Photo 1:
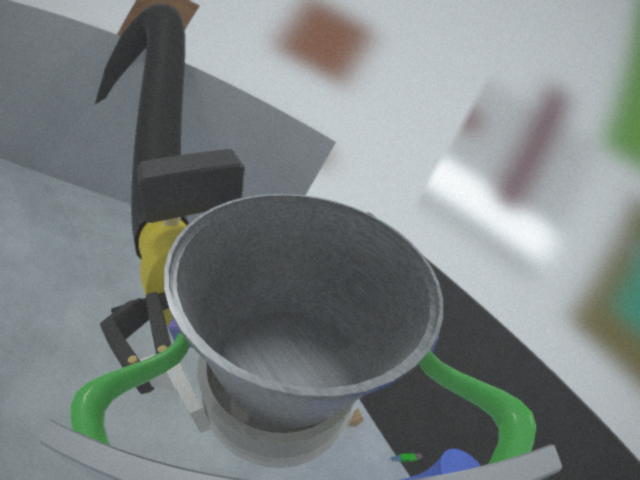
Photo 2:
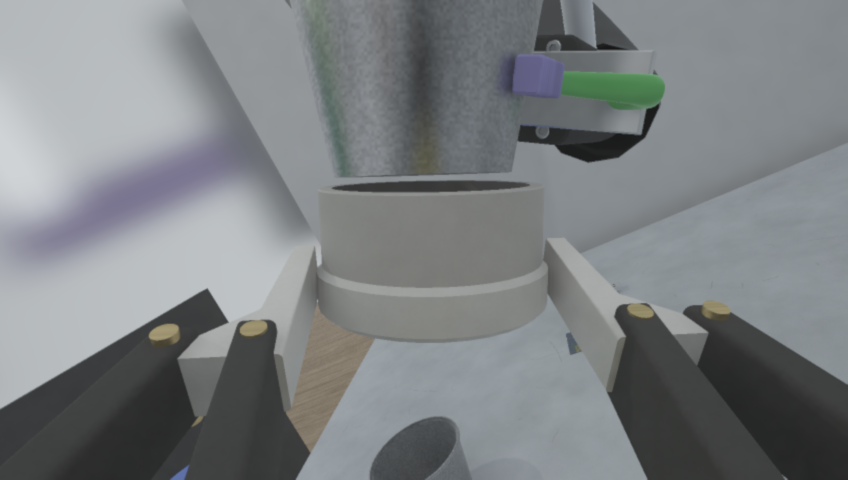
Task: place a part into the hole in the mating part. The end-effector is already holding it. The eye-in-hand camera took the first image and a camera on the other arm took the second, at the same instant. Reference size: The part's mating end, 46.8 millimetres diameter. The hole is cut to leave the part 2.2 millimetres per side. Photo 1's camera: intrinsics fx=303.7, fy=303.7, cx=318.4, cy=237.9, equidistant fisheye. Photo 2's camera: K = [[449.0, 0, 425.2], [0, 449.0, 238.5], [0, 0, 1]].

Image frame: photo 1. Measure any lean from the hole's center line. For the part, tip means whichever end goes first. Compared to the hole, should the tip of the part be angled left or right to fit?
Right.

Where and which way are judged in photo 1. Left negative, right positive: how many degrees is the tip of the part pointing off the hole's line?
-2°

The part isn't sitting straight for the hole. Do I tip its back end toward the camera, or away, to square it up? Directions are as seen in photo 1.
Away

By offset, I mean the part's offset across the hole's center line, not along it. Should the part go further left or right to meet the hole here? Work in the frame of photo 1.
left

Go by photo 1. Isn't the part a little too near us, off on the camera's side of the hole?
Yes

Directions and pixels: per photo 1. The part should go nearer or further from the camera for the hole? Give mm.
Further, 1 mm.

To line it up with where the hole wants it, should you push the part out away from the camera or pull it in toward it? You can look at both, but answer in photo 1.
Push out
